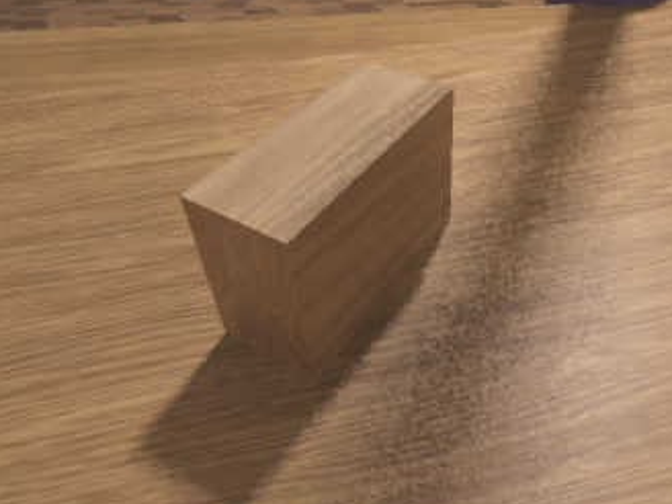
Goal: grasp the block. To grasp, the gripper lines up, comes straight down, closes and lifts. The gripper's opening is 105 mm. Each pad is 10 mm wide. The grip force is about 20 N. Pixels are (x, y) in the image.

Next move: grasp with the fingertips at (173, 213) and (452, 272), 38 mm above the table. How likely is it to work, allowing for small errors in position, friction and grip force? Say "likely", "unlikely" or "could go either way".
likely
